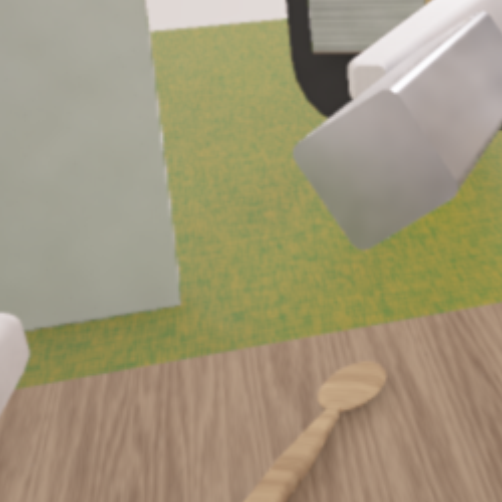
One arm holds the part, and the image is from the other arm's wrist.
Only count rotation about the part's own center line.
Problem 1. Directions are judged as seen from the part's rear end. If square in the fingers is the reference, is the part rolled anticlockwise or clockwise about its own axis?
clockwise
